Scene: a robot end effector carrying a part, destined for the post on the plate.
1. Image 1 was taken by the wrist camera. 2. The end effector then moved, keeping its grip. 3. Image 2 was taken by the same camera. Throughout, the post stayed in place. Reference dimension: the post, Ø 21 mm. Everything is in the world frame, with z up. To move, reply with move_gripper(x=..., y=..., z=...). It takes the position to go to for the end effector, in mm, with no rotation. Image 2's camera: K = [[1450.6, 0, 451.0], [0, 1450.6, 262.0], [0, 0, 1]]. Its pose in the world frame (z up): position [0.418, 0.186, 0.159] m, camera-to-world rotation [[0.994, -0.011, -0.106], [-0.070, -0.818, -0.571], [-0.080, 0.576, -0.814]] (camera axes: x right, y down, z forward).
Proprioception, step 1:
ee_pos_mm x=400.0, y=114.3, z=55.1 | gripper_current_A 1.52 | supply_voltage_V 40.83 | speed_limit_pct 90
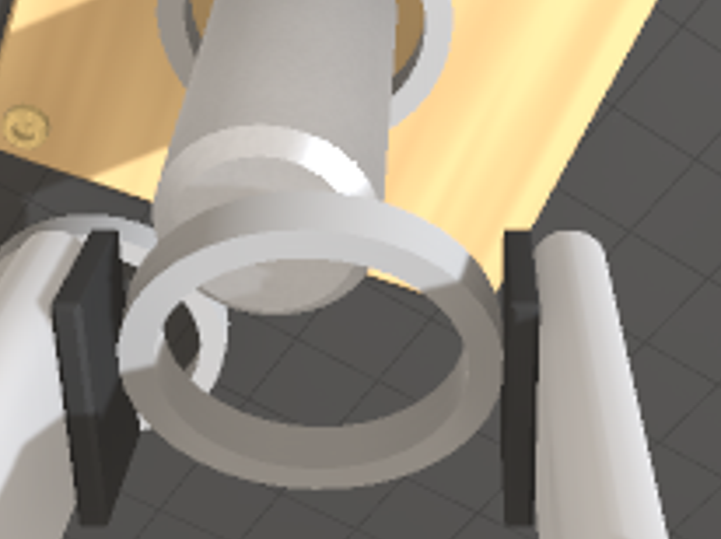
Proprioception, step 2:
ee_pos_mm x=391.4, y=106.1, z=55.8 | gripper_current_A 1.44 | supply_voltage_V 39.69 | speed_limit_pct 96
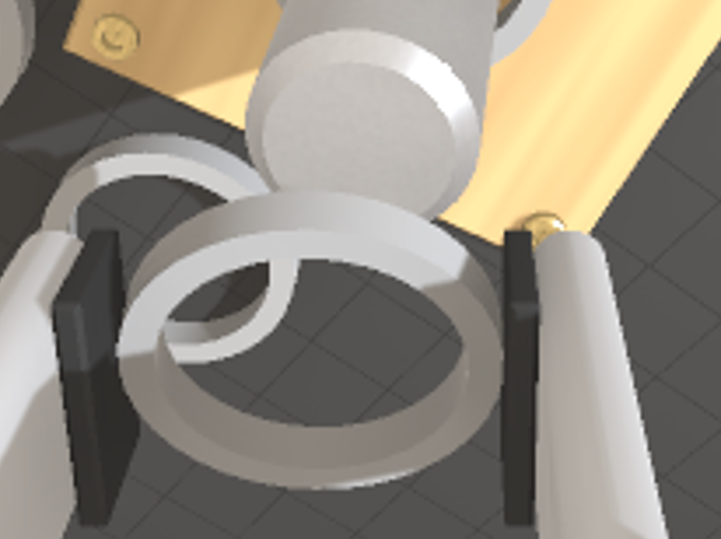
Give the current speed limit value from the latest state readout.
96%
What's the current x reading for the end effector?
391.4 mm
